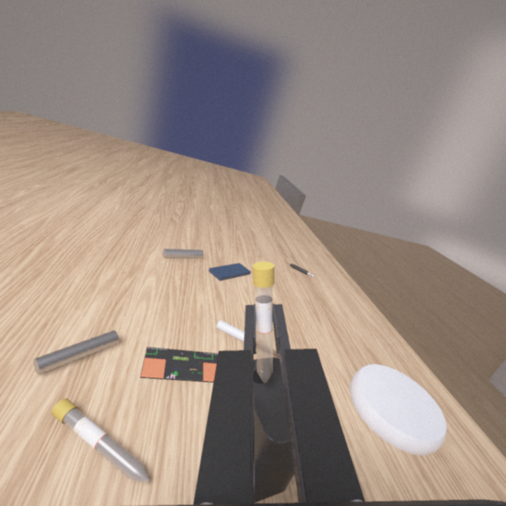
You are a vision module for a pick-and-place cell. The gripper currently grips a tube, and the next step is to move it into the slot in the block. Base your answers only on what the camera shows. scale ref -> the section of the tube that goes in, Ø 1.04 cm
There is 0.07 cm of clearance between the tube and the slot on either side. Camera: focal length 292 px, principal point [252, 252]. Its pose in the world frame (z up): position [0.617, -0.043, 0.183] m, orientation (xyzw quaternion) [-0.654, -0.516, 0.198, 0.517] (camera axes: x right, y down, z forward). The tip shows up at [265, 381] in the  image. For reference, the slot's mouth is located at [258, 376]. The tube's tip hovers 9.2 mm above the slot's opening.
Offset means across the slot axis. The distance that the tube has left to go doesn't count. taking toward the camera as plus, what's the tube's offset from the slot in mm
+11.3 mm
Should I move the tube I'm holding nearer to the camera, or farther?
I should move it farther.
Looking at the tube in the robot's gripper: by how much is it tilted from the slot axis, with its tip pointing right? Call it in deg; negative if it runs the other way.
18
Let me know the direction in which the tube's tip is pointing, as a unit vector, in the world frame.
[0.18, 0.25, -0.95]
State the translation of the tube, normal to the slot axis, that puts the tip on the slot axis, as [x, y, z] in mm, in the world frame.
[-12.2, 3.4, 0.0]
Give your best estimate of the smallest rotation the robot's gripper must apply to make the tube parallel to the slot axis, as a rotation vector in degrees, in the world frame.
[-14, 10, 0]
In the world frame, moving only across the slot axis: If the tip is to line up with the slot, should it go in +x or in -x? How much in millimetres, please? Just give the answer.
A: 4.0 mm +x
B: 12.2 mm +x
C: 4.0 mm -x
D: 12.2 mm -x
D
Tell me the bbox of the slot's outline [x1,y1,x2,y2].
[250, 369, 266, 382]
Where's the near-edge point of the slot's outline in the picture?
[255, 381]
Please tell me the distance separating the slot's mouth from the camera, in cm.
23.1 cm
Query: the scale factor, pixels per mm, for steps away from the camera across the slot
1.0
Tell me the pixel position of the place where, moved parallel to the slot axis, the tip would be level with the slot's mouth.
[261, 391]
